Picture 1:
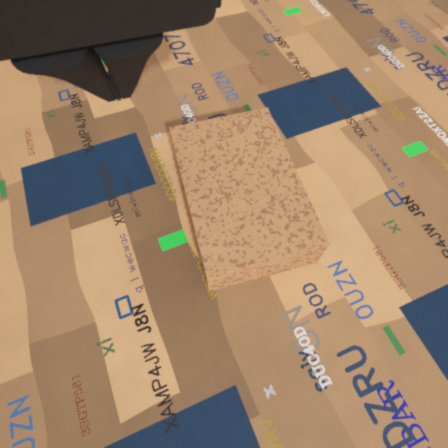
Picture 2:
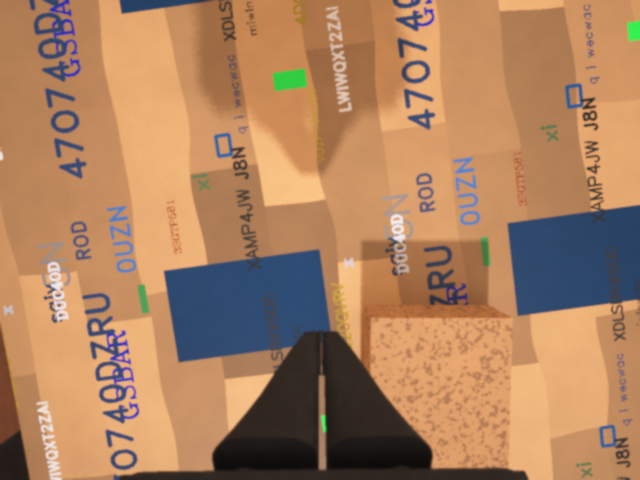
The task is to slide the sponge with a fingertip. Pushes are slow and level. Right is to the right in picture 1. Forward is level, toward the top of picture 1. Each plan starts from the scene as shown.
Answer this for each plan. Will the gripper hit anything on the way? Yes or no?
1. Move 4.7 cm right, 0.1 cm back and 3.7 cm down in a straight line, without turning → Yes
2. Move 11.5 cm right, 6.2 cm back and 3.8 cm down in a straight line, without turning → Yes
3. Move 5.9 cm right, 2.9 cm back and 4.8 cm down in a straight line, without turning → Yes
